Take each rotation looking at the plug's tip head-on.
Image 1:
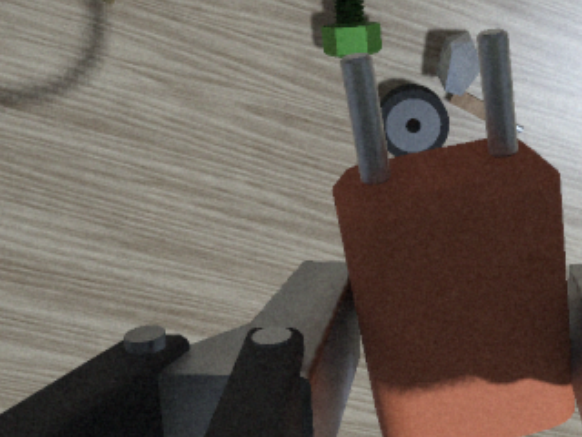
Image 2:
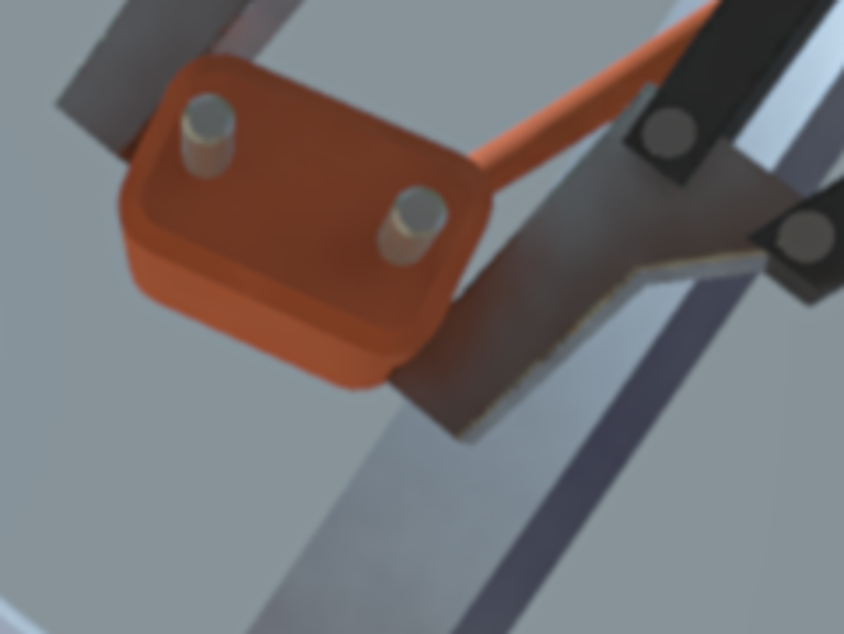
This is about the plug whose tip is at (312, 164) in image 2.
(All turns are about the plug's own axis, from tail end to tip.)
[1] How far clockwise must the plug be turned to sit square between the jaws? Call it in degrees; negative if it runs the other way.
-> 16.2
